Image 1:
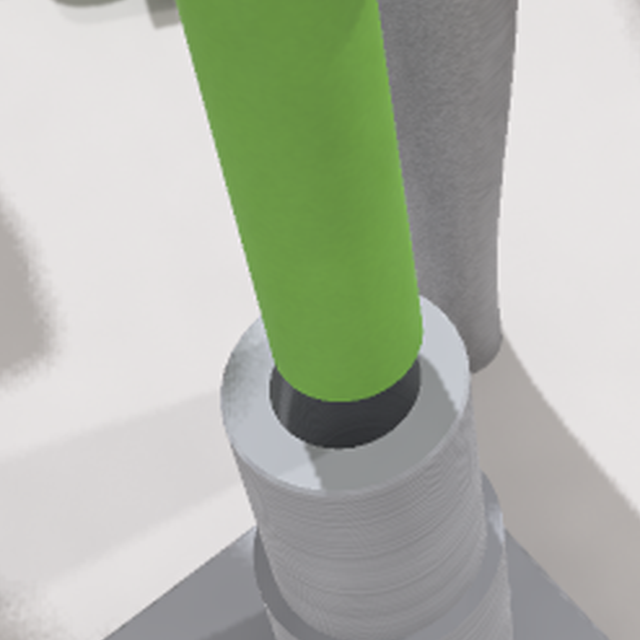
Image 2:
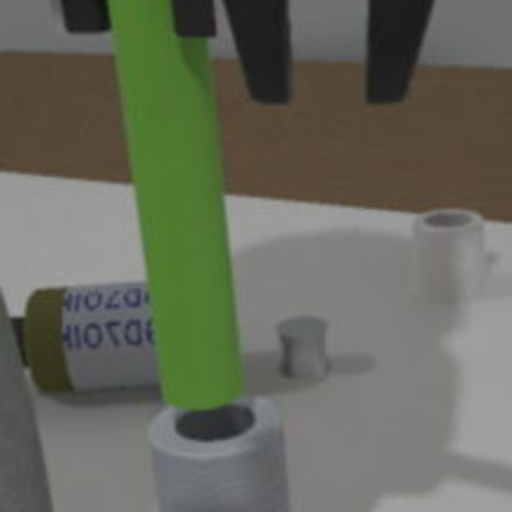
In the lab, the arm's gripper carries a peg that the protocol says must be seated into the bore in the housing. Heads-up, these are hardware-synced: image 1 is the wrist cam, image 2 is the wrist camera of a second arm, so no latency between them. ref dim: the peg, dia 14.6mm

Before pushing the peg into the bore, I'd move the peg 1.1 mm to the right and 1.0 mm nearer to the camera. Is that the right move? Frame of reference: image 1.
No. That move goes the wrong way. Shift the peg 1.1 mm to the left and 1.0 mm nearer to the camera. Then push it straight in.
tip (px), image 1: (347, 335)
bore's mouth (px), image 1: (345, 381)
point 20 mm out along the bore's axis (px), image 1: (321, 270)
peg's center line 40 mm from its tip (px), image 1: (293, 73)
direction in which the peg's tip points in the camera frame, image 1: [-0.05, 0.63, 0.77]
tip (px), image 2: (203, 391)
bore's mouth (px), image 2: (215, 422)
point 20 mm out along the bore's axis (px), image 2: (203, 320)
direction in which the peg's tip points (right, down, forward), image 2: [0.06, 0.90, 0.42]
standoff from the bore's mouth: 6.7 mm
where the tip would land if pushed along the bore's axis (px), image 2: (207, 424)
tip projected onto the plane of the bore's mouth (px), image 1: (354, 369)

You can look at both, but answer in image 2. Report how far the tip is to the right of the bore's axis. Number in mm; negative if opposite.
-1.4

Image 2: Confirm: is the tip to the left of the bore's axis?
yes
